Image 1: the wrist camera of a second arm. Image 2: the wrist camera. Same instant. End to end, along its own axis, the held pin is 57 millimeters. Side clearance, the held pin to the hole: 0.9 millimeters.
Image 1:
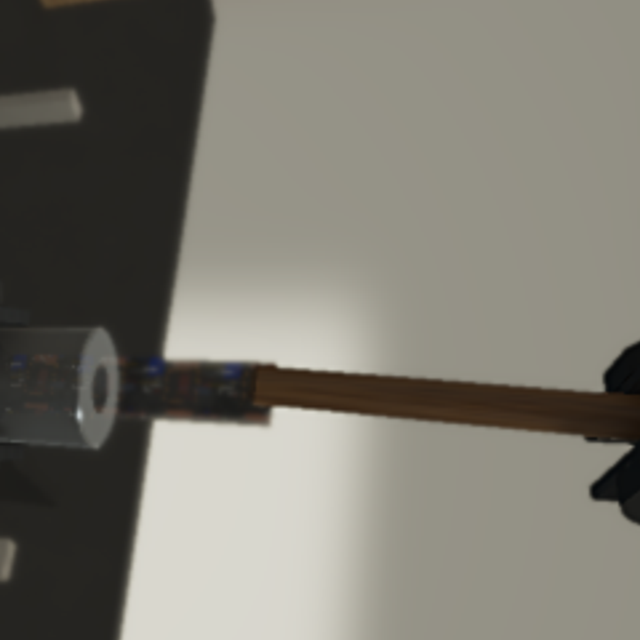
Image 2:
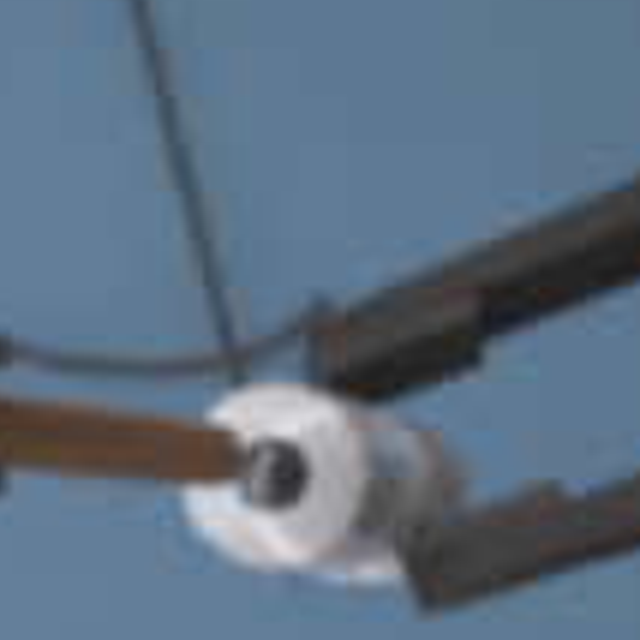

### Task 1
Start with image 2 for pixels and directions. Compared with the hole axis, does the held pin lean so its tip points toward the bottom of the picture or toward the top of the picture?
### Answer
up
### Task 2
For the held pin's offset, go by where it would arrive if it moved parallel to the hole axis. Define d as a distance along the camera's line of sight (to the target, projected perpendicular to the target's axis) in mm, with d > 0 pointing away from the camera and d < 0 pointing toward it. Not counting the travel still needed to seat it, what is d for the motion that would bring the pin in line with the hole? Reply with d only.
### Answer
3.0
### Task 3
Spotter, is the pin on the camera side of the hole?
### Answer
Yes
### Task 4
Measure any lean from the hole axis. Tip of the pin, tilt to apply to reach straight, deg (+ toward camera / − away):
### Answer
-10°
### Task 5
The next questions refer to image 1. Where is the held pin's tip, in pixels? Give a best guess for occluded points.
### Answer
[249, 384]
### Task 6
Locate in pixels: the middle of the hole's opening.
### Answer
[100, 388]
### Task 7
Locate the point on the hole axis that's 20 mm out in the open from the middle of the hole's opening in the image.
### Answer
[241, 394]
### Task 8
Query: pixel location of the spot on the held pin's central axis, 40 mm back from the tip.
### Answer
[604, 415]
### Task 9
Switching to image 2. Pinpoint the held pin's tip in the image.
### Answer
[220, 456]
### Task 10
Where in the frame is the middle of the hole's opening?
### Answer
[271, 474]
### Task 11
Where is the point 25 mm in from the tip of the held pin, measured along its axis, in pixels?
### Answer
[44, 436]
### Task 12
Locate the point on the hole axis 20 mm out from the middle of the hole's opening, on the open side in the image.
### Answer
[191, 456]
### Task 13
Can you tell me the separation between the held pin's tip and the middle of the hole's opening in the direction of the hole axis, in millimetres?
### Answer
21.4 mm
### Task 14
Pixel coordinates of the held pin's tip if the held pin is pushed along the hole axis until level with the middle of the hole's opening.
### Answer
[303, 476]
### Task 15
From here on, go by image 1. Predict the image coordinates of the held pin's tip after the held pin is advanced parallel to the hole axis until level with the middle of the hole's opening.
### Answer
[94, 378]
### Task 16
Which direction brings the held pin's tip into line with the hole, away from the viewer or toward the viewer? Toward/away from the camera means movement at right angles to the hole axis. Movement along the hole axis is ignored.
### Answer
away
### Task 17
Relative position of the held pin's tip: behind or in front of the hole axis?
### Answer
in front
